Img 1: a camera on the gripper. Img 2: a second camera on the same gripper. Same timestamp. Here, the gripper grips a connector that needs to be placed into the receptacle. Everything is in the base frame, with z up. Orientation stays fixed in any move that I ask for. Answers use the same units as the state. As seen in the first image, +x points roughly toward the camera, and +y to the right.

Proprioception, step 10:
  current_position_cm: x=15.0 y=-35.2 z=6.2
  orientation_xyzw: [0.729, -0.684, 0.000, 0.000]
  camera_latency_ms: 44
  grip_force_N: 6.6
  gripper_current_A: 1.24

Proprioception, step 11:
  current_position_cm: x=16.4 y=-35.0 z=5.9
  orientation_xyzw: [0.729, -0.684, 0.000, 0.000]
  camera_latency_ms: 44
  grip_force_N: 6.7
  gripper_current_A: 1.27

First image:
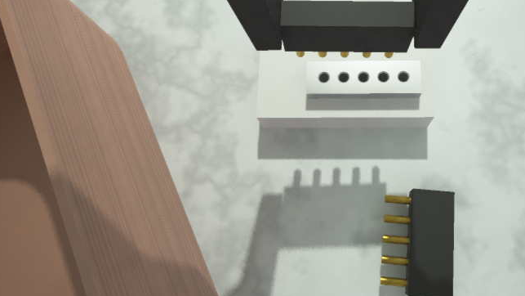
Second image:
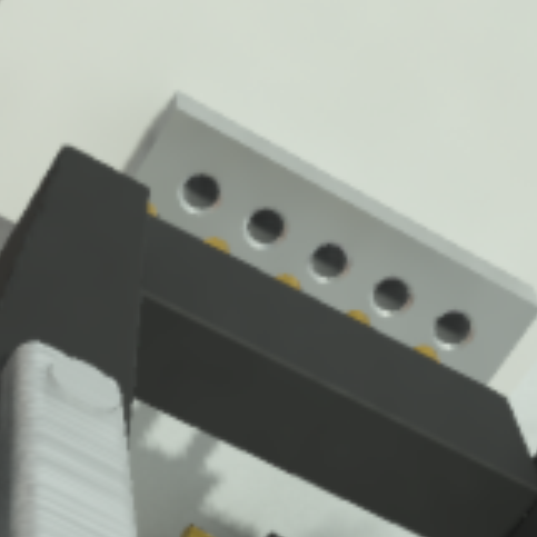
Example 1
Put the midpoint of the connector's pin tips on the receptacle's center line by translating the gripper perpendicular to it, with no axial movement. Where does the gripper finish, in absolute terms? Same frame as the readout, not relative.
x=16.5 y=-34.2 z=5.9
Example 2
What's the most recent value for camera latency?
44 ms
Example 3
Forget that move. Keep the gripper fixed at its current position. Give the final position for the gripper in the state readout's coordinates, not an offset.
x=16.4 y=-35.0 z=5.9
